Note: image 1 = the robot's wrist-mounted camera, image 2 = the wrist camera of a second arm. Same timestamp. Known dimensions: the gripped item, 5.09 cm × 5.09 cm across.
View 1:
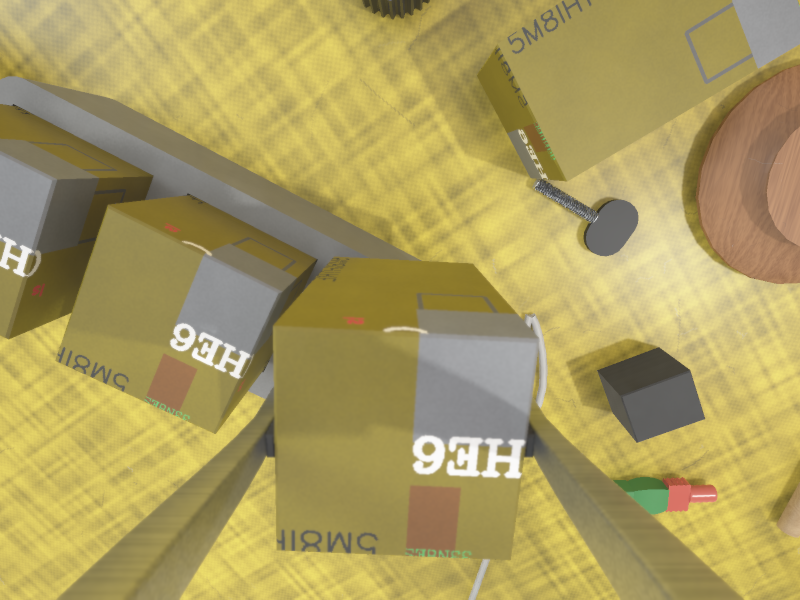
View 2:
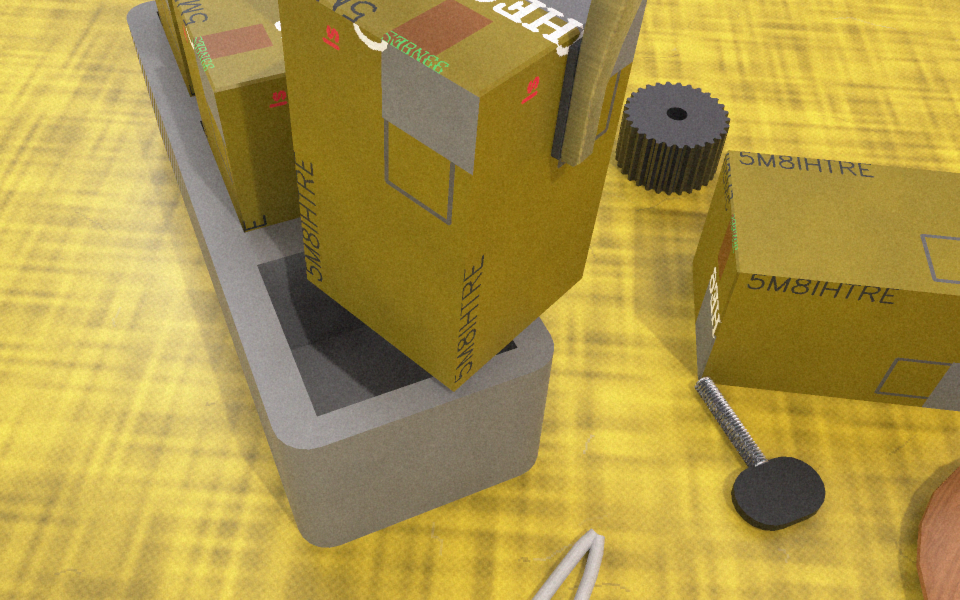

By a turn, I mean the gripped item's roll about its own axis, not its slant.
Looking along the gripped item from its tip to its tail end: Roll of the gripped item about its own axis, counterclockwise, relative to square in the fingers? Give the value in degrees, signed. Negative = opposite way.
2.9
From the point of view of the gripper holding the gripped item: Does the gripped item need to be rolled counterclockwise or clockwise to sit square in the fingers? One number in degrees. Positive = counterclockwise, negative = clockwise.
2.9
